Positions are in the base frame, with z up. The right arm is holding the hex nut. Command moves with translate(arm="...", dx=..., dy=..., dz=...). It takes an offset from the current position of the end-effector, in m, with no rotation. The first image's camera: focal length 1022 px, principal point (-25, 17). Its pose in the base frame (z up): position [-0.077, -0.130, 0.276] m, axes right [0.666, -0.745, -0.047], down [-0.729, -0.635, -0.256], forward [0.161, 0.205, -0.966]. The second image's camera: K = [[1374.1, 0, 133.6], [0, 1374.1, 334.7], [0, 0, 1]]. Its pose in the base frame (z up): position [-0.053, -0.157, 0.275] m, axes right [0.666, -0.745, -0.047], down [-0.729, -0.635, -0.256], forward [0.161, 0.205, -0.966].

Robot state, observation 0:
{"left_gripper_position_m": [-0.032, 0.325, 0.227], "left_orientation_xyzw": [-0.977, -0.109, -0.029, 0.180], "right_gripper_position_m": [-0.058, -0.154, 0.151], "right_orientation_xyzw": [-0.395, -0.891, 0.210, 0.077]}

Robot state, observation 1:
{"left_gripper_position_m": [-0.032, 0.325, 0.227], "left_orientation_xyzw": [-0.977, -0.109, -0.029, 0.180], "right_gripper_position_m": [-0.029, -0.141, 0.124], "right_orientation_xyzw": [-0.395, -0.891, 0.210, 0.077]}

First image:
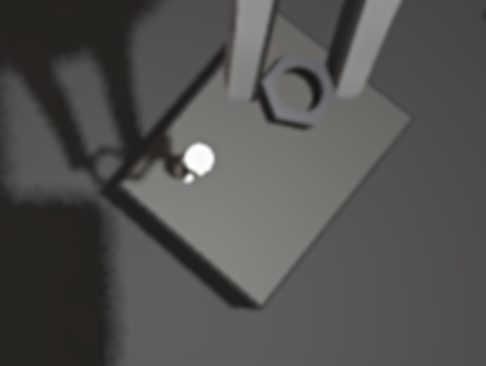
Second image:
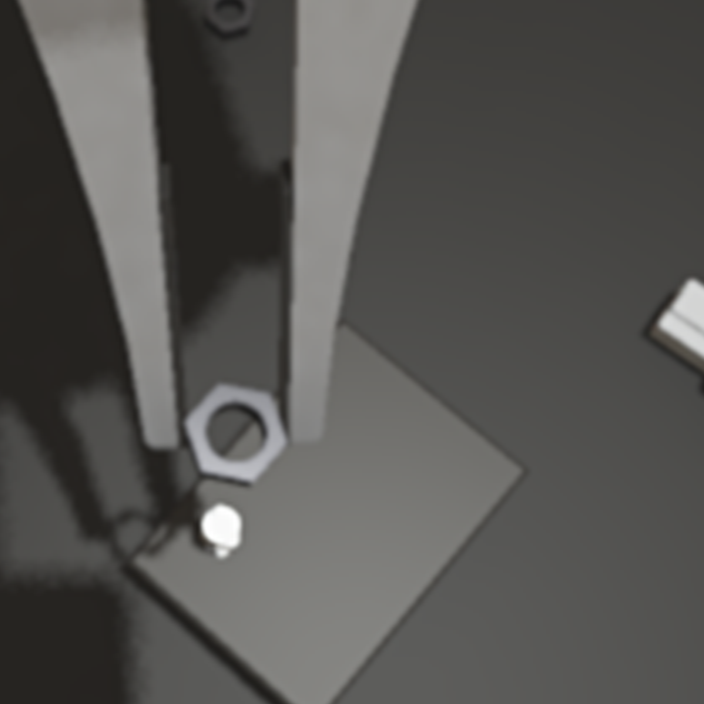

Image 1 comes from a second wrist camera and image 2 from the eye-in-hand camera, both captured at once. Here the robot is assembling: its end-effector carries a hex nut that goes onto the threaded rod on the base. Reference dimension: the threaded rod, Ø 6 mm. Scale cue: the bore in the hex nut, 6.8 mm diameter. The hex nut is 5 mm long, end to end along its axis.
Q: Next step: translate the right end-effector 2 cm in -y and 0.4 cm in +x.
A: translate(arm="right", dx=0.004, dy=-0.020, dz=0.000)
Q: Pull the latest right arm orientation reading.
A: [-0.395, -0.891, 0.210, 0.077]
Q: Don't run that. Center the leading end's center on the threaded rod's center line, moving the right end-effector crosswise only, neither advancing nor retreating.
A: translate(arm="right", dx=0.000, dy=0.000, dz=0.000)
